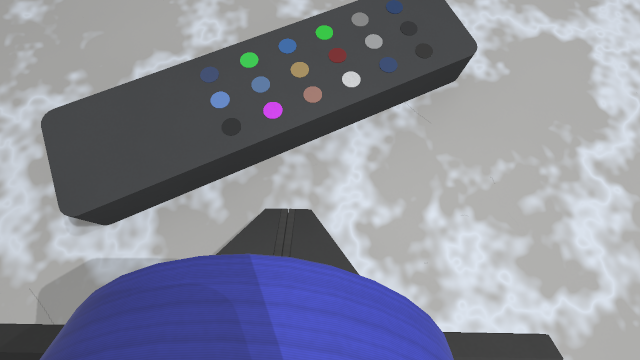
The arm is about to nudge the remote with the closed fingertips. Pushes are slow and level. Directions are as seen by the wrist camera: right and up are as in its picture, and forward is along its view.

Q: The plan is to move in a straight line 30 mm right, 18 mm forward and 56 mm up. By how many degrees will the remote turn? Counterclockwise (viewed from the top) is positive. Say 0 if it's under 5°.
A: 12

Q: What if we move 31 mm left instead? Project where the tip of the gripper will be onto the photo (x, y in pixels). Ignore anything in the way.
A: (198, 212)

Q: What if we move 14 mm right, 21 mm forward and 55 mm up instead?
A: (327, 75)

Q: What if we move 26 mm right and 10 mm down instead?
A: (361, 239)

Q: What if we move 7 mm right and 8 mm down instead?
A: (307, 234)
